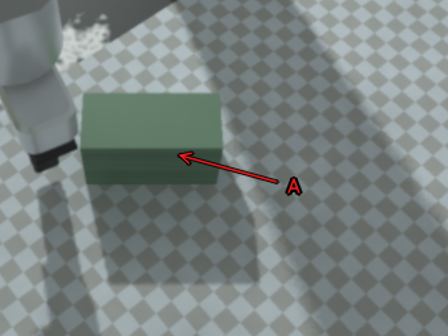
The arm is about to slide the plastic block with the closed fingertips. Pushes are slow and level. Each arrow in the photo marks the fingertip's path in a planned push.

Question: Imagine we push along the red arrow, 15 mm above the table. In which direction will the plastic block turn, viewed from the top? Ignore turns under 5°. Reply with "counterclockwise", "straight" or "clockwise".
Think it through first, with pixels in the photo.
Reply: The push goes from [276, 181] to [180, 155].
In the photo, it goes mostly left.
The center of mass is at [151, 139]. Projected to the push's height, it's at [151, 147].
The push's line passes through the center of mass.
Pushing left, through the center of mass, slides it with almost no turn.
Answer: straight
